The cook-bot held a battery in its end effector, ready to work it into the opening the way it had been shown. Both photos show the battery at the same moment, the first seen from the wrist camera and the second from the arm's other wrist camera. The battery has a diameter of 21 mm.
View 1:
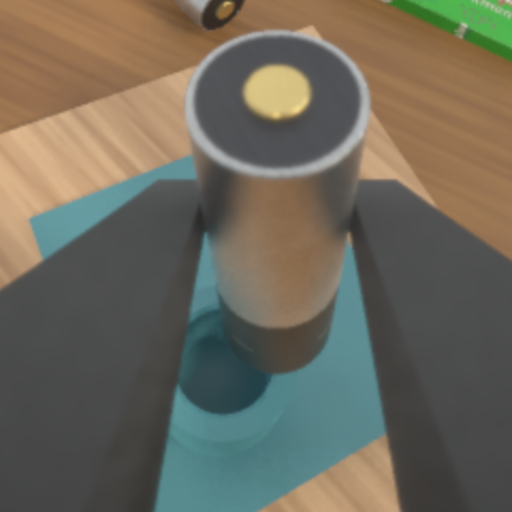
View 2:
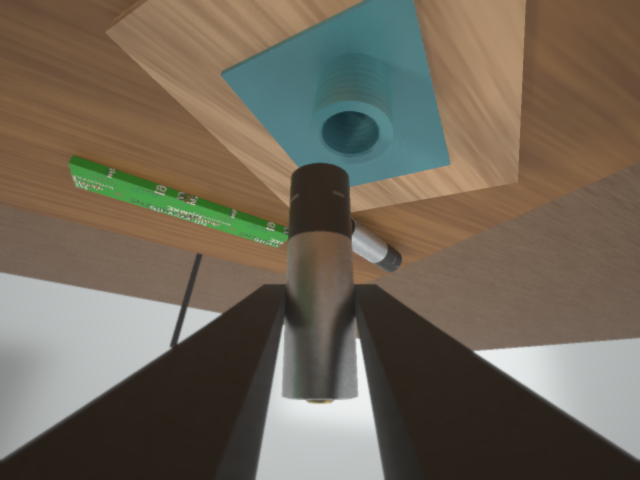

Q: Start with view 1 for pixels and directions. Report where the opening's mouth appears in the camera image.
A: (224, 358)
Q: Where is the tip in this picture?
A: (277, 317)
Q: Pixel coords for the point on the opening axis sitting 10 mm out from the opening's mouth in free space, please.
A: (226, 346)
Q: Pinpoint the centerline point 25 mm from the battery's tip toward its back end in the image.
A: (277, 263)
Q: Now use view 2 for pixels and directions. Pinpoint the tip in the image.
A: (319, 179)
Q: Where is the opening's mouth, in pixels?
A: (349, 136)
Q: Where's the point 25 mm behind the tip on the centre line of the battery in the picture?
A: (319, 244)
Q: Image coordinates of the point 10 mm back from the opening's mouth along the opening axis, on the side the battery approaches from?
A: (348, 157)
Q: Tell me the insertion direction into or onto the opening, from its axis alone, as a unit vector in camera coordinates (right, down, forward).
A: [0.10, -0.89, 0.44]
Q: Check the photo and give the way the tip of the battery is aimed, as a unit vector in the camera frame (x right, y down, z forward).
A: [0.00, -0.93, 0.38]
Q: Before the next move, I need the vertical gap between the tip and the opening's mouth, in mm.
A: 18.3 mm
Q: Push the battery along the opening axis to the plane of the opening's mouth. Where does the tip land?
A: (324, 140)
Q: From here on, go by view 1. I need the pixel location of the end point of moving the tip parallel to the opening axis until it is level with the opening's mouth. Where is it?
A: (269, 342)
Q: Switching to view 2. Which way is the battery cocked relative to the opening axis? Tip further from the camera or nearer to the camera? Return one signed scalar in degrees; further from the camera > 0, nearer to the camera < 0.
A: -4
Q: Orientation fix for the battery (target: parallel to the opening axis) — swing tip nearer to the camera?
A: No
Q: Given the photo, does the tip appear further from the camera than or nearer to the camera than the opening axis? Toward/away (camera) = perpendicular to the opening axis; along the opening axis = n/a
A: Further
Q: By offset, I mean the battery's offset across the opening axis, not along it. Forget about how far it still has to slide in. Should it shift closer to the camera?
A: Yes
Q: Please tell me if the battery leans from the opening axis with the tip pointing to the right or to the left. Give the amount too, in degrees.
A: Left, 6°
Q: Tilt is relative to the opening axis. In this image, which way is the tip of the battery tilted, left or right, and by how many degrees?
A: Left, 6 degrees
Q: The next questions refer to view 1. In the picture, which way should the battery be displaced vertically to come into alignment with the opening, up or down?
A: Down
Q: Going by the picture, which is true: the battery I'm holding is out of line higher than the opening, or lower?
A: higher
